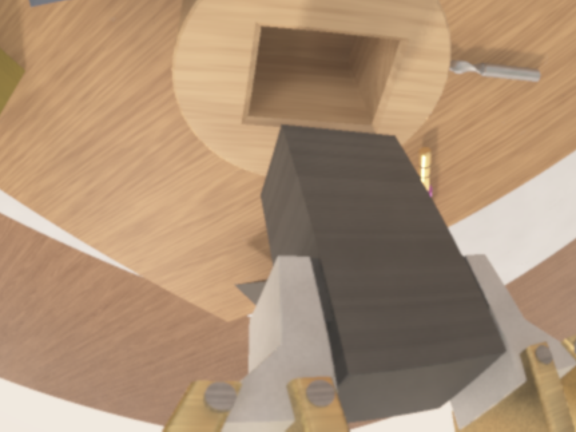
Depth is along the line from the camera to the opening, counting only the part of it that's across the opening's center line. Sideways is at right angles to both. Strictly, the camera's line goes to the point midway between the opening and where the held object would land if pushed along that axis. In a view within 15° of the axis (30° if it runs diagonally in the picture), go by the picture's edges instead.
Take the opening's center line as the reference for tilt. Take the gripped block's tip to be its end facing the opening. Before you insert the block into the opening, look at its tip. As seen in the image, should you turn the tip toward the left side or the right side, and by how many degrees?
The right side, 7 degrees

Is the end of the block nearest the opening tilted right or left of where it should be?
left

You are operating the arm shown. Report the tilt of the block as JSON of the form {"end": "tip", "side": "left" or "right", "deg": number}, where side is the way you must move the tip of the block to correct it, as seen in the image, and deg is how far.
{"end": "tip", "side": "right", "deg": 7}

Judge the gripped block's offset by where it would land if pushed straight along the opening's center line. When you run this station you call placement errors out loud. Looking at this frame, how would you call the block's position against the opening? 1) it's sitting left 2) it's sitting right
1

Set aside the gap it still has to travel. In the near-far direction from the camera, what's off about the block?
It's too far from the camera.

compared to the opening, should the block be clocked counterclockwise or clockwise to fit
counterclockwise

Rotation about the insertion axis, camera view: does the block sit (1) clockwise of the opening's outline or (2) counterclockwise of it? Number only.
1

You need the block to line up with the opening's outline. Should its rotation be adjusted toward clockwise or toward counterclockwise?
It should be adjusted toward counterclockwise.

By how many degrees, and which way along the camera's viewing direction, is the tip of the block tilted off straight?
4° away from the camera

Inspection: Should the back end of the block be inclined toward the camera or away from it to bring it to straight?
The back end should be inclined 4° away from the camera.

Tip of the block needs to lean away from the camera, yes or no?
No
